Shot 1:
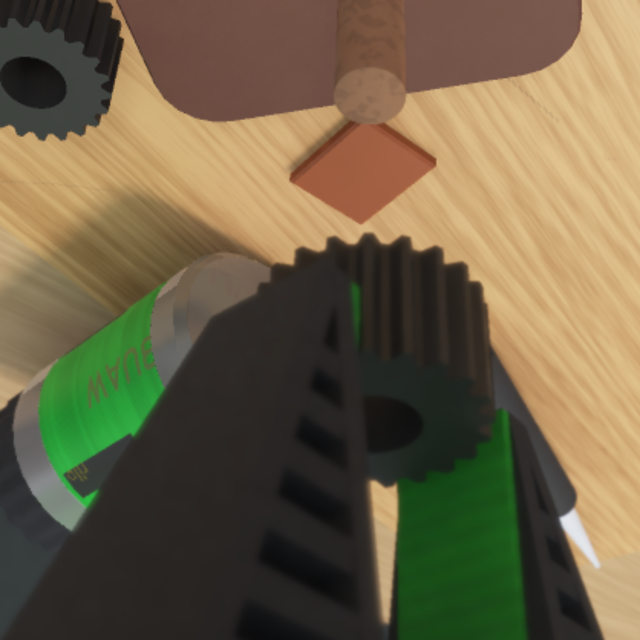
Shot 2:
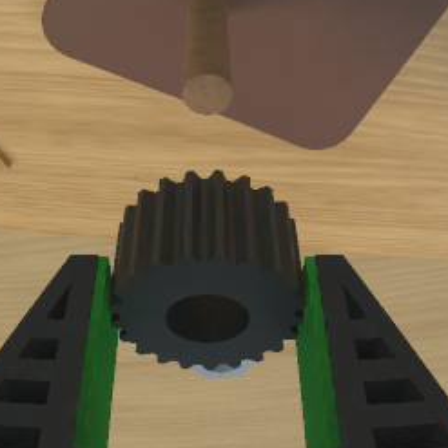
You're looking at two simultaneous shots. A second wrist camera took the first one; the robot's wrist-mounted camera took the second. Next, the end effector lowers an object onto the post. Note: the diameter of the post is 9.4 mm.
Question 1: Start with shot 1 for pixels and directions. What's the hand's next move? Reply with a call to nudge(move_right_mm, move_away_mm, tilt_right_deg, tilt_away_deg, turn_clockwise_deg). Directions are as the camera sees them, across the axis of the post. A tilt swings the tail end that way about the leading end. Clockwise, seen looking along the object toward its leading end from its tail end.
nudge(-0.3, 0.2, 0, 0, 0)
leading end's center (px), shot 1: [370, 312]
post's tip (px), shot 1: [370, 96]
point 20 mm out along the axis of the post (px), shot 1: [369, 208]
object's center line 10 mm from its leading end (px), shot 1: [370, 387]
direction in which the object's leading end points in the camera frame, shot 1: [0.00, -0.80, 0.60]
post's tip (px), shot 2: [207, 95]
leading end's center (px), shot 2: [207, 236]
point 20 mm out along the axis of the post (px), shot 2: [207, 163]
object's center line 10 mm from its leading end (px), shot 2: [207, 291]
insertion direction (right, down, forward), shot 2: [0.00, -0.69, 0.72]
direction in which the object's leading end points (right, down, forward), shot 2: [0.00, -0.69, 0.73]
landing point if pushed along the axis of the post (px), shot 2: [207, 96]
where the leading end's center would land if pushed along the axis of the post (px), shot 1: [372, 95]
